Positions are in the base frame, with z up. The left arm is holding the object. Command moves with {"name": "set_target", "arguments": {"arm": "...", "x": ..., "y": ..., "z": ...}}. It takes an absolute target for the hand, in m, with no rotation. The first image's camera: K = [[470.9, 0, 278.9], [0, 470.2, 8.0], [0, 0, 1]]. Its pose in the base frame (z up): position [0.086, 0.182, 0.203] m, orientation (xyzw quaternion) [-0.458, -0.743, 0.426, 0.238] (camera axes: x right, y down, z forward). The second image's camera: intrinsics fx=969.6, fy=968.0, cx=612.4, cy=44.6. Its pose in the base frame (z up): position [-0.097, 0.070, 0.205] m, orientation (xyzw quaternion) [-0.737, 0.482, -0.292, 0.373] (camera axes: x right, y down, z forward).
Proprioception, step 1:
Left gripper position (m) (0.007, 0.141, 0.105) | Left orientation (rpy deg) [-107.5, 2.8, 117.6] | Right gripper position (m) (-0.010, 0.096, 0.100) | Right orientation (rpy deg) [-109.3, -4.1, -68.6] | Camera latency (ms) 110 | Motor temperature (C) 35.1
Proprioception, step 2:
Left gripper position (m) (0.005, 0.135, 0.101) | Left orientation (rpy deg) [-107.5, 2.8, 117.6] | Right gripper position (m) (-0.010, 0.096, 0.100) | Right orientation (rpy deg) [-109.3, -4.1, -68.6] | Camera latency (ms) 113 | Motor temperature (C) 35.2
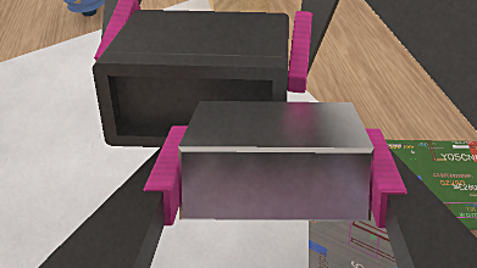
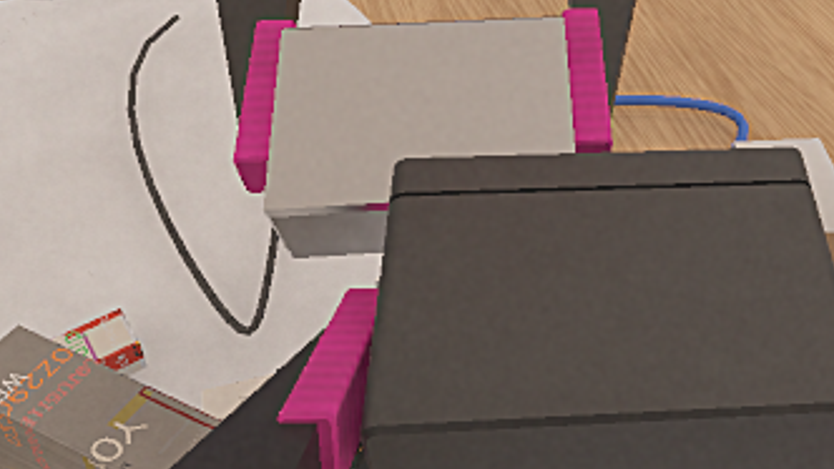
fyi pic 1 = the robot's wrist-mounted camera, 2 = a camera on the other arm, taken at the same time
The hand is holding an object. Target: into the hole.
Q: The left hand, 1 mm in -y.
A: {"name": "set_target", "arguments": {"arm": "left", "x": 0.005, "y": 0.134, "z": 0.101}}
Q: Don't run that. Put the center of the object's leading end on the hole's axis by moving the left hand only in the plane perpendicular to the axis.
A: {"name": "set_target", "arguments": {"arm": "left", "x": 0.016, "y": 0.112, "z": 0.107}}
